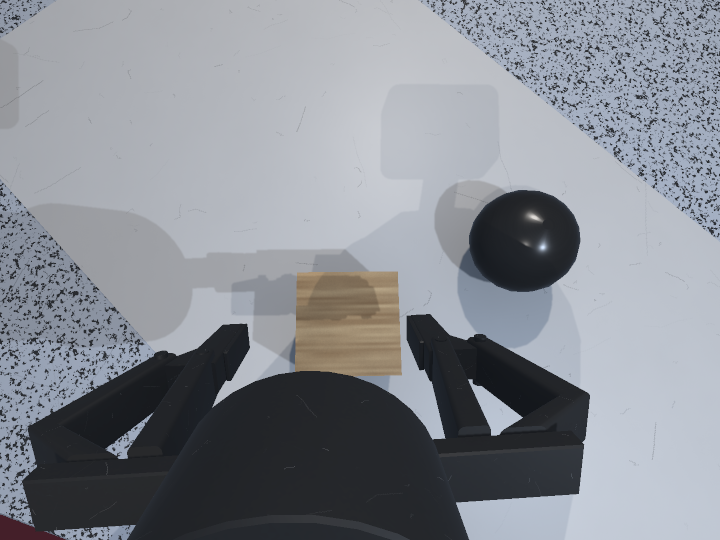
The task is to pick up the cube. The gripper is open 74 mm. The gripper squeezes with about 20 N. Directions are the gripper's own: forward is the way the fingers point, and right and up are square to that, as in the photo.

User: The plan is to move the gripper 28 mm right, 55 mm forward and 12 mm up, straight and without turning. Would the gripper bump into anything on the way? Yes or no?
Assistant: Yes

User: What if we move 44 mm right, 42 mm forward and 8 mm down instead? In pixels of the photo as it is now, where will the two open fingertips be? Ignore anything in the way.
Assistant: (343, 316) and (468, 309)

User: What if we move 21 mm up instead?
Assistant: (244, 291) and (405, 283)
